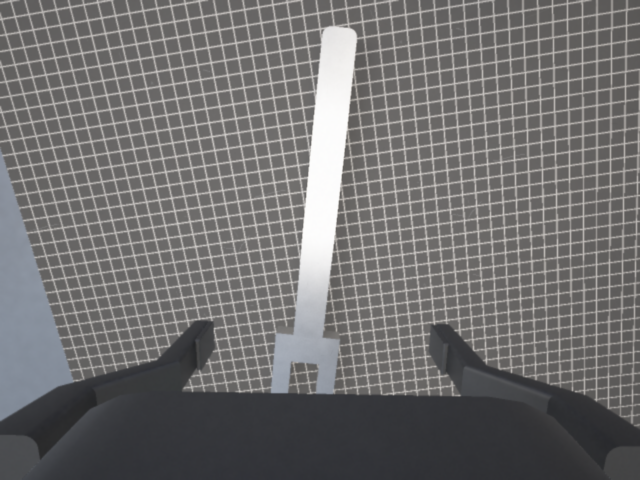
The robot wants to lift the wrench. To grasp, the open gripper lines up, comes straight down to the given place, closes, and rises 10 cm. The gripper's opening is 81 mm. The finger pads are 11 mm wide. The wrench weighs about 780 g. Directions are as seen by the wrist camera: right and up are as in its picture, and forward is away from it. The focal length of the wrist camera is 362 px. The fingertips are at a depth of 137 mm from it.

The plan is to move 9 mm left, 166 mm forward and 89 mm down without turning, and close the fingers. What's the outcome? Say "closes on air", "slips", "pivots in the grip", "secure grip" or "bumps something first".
pivots in the grip
